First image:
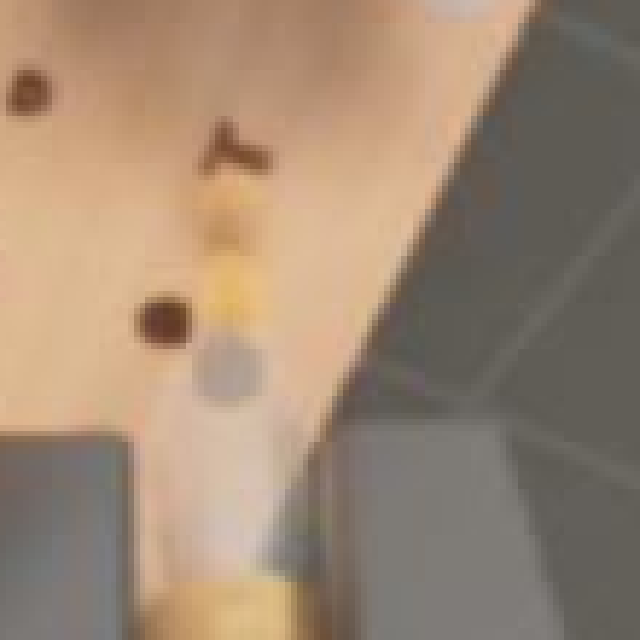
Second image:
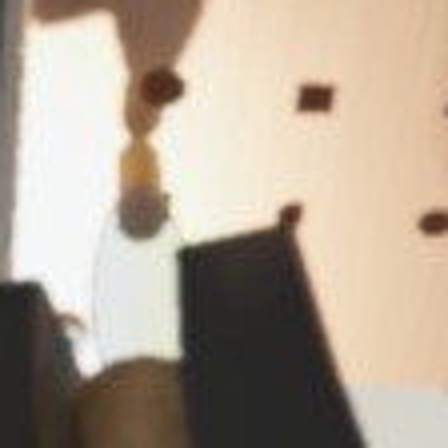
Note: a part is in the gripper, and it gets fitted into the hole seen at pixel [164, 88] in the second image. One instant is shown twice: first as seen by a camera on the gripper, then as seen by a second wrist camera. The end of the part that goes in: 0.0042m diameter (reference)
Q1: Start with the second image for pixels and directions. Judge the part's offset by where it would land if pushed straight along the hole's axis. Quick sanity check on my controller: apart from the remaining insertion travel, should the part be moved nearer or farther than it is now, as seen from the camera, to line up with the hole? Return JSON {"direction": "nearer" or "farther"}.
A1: {"direction": "nearer"}
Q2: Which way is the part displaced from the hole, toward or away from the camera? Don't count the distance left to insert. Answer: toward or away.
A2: away
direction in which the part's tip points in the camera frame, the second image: [-0.04, -0.72, 0.69]
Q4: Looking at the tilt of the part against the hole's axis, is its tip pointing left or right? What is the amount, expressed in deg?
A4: 0°
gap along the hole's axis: 0.5 mm
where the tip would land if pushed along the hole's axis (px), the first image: (226, 258)
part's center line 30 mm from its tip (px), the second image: (145, 381)
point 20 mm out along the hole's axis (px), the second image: (170, 238)
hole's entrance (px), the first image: (168, 323)
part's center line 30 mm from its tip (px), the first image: (233, 610)
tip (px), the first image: (226, 263)
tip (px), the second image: (138, 144)
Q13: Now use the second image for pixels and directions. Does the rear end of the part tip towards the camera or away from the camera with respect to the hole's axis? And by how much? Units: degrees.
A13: 0°
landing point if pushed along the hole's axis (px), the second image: (138, 141)
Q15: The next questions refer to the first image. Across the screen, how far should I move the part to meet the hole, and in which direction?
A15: 3.6 mm to the left
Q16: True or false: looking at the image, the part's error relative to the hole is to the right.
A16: True
